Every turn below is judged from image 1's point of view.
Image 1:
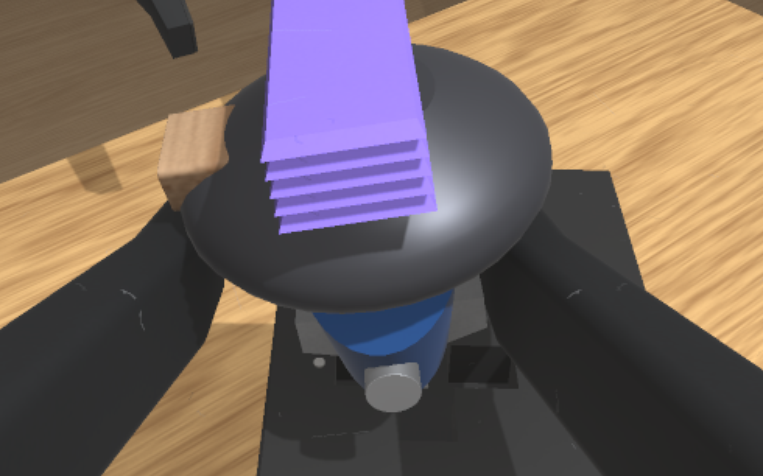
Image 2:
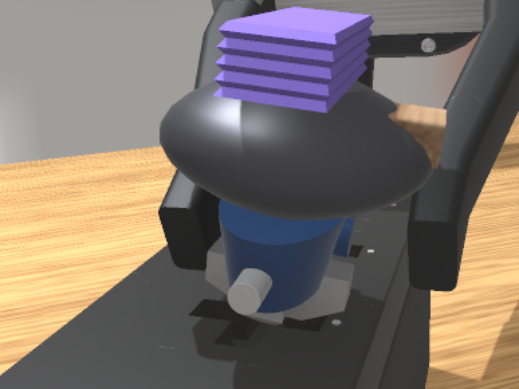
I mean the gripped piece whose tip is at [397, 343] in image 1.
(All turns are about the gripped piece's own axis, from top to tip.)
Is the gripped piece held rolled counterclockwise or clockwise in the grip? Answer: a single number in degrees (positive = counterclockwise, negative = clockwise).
2
